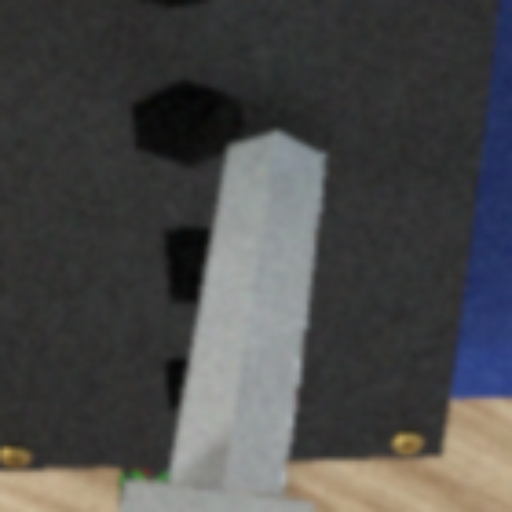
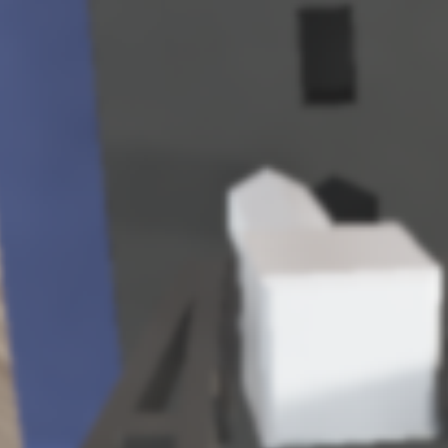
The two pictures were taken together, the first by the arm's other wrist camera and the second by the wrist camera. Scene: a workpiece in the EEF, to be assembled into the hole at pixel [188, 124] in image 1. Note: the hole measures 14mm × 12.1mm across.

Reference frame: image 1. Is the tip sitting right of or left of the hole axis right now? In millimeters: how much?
9.5 mm right

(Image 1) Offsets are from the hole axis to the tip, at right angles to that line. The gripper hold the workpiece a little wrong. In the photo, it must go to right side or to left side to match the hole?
Left side

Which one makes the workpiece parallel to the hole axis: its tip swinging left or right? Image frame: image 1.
Left

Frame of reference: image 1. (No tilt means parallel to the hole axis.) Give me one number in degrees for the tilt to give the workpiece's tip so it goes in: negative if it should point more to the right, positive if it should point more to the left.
+8°

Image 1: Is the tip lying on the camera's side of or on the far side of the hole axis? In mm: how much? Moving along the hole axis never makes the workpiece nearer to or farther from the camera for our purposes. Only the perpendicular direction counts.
3.1 mm to the far side
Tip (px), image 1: [275, 170]
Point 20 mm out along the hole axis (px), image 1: [188, 259]
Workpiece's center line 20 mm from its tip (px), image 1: [254, 309]
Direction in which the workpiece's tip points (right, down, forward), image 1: [0.14, -0.83, 0.54]
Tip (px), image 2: [268, 211]
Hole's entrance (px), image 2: [336, 221]
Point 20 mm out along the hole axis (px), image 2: [339, 258]
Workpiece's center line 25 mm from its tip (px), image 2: [292, 254]
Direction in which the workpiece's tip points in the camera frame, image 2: [-0.16, -0.19, 0.97]
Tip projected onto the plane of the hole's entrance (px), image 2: [269, 204]
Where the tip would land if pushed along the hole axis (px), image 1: [274, 141]

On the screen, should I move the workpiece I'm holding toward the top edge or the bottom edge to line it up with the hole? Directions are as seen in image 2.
bottom
